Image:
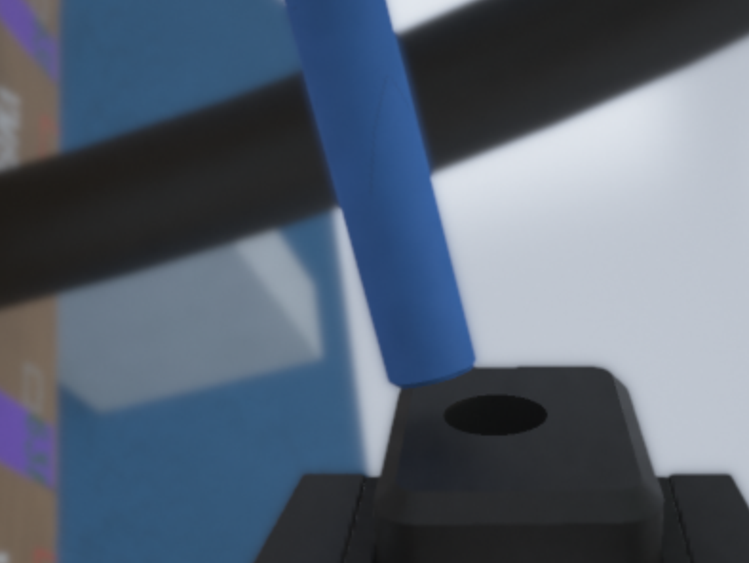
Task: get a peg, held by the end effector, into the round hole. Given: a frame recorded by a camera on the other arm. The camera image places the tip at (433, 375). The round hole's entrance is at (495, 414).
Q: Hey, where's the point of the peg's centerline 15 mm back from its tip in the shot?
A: (386, 195)
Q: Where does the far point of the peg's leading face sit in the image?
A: (436, 367)
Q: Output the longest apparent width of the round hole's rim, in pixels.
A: 104
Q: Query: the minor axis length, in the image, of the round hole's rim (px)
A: 41
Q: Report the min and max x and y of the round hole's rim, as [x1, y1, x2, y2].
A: [443, 394, 547, 435]
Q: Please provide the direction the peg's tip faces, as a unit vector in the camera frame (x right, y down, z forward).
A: [0.23, 0.94, 0.24]
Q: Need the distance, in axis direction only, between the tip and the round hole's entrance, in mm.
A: 3.4
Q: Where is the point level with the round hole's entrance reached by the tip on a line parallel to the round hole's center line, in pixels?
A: (435, 413)
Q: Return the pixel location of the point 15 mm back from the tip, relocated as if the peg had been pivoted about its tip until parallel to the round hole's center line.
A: (427, 193)
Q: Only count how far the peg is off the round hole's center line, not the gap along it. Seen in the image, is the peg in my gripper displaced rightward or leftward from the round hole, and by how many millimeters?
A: Leftward, 5.0 mm
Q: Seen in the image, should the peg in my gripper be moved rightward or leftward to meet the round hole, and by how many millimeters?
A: Rightward, 5.0 mm
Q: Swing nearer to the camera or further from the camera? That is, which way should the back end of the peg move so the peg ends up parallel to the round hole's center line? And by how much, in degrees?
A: 9.5 degrees nearer
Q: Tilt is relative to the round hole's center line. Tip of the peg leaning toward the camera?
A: Yes
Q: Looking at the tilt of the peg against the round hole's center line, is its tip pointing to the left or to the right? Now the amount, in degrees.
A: 12.7 degrees right
